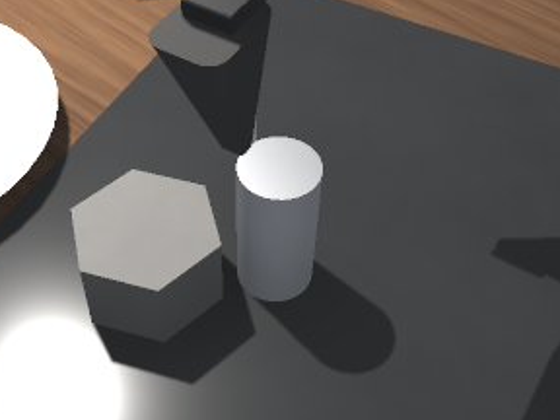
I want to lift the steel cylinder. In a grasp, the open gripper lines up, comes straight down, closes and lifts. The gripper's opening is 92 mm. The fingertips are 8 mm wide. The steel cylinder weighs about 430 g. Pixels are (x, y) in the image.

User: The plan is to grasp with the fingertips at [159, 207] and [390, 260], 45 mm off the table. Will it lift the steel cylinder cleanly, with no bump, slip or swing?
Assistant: No
